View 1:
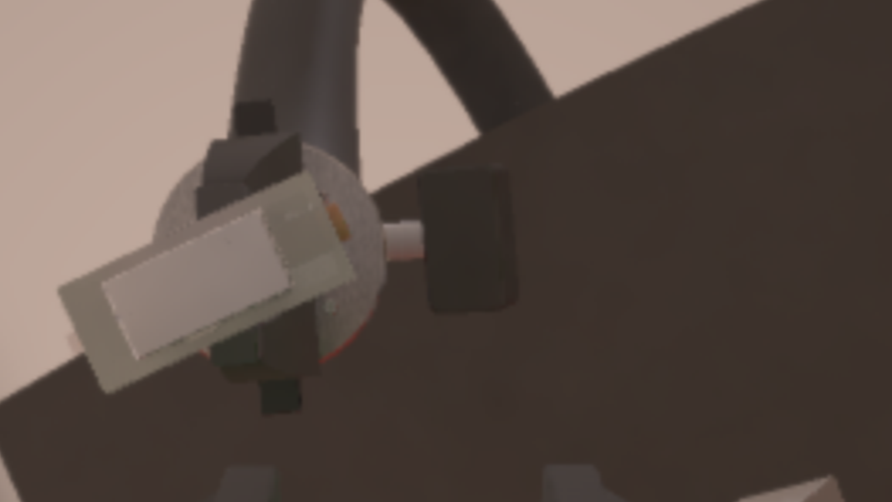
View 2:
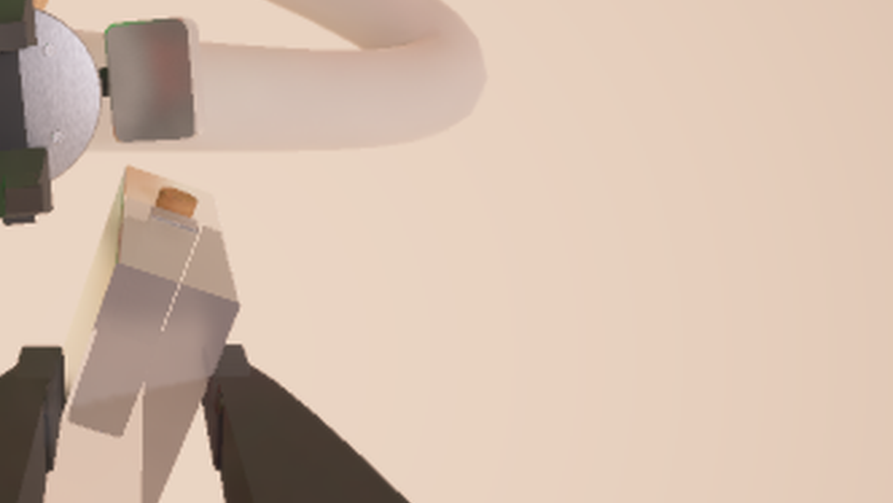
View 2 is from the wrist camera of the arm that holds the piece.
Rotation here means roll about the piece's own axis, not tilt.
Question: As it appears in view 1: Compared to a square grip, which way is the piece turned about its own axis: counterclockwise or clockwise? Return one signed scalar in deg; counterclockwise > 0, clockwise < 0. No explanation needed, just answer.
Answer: +19.1
